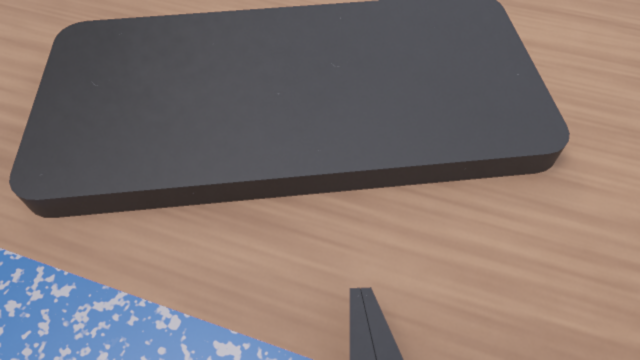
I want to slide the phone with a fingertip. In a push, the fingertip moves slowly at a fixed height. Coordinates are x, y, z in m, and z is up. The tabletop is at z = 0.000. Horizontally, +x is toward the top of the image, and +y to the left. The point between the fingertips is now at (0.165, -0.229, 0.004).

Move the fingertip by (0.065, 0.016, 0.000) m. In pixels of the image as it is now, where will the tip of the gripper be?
(296, 102)

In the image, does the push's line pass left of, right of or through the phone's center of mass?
Through it

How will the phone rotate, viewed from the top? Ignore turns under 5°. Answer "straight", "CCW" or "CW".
straight
